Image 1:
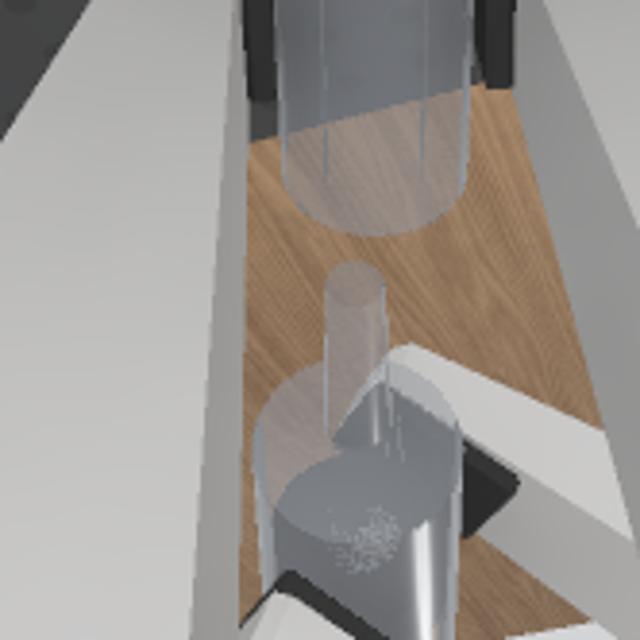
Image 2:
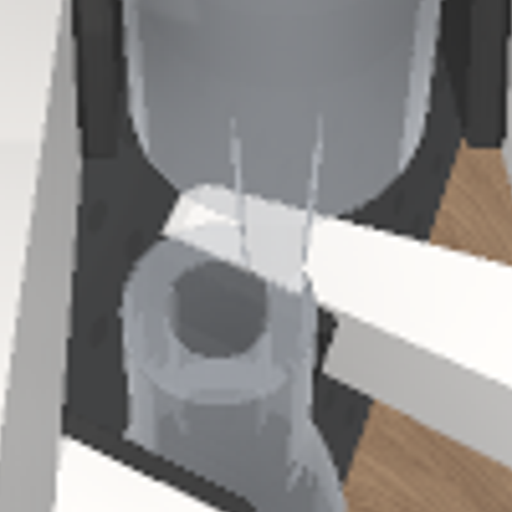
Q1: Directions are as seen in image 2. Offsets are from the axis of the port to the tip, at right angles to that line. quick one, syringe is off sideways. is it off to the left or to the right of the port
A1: to the right
